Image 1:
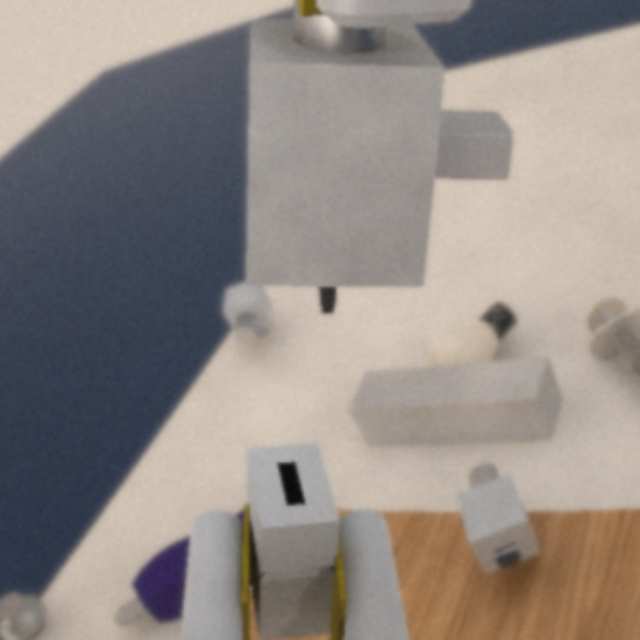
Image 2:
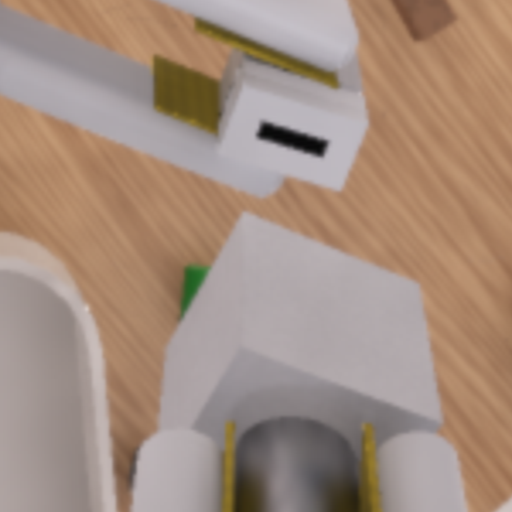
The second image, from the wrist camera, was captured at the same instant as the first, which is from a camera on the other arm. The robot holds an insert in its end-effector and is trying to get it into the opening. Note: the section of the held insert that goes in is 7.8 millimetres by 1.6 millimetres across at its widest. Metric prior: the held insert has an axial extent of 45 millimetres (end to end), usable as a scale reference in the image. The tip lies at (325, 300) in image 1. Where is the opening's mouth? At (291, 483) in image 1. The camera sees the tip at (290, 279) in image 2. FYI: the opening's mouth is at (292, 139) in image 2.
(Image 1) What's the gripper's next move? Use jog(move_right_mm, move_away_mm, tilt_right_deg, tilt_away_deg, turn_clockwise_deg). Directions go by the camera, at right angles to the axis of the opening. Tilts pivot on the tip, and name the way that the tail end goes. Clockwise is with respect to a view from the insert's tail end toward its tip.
jog(-3.1, -0.8, -1, 0, -7)
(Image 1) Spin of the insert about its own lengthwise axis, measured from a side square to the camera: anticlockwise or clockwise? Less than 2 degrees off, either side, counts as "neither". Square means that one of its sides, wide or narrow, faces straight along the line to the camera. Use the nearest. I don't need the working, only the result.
anticlockwise
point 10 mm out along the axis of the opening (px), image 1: (293, 422)
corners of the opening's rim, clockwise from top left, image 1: (276, 462), (295, 461), (306, 504), (286, 506)
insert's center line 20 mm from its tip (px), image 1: (334, 134)
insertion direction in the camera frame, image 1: [-0.01, 0.93, 0.36]
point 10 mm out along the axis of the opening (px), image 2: (294, 178)
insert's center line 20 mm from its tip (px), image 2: (293, 391)
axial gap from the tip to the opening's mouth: 27.1 mm
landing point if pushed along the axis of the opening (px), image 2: (285, 161)
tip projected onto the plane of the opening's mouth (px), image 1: (315, 480)
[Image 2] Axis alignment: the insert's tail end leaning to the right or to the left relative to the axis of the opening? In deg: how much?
0 degrees
